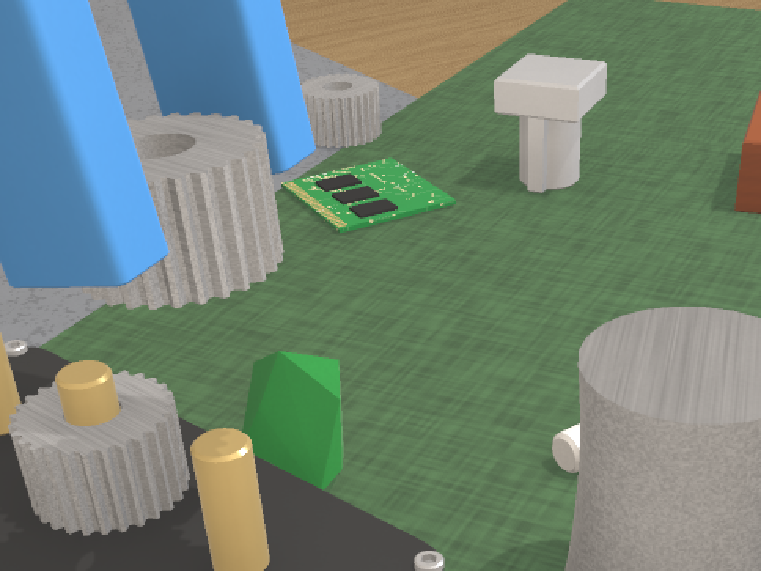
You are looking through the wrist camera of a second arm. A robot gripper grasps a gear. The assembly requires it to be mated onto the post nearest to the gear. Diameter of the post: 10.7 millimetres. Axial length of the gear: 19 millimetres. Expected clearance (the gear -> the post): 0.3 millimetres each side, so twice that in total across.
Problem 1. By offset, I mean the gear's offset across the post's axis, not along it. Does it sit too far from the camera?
No.
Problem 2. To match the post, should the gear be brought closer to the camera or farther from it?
Farther
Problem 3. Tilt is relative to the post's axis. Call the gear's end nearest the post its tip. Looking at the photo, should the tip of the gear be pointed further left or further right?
It should be pointed further left.
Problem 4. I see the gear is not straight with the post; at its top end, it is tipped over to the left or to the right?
It is tipped to the left.
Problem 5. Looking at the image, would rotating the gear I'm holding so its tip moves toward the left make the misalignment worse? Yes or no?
No
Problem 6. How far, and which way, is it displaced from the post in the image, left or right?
1 mm left
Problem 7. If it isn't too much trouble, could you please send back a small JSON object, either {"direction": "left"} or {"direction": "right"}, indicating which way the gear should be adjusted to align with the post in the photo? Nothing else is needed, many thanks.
{"direction": "right"}
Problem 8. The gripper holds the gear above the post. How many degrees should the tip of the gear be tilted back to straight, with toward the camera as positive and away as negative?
-1.9°
